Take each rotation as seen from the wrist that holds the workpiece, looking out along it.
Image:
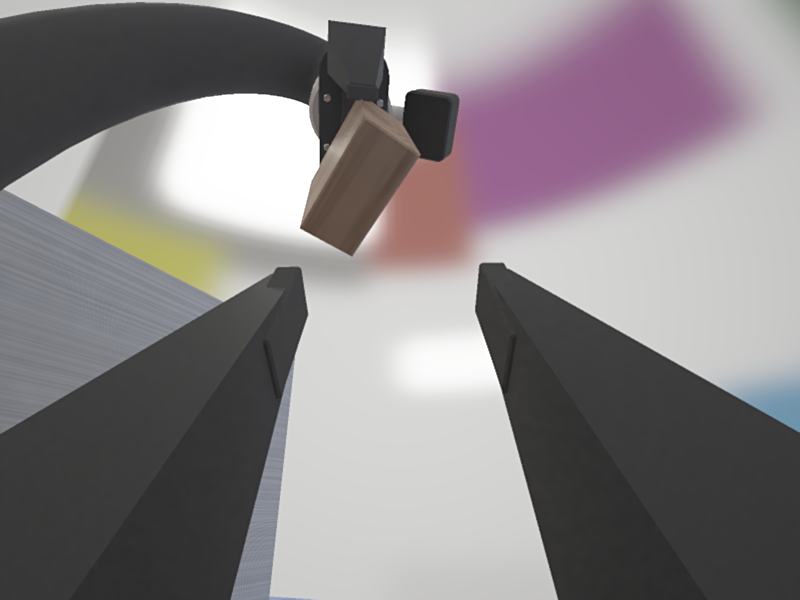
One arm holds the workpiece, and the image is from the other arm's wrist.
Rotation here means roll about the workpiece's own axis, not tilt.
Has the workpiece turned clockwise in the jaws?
No
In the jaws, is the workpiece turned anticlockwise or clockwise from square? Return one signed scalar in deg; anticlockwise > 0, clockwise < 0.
28
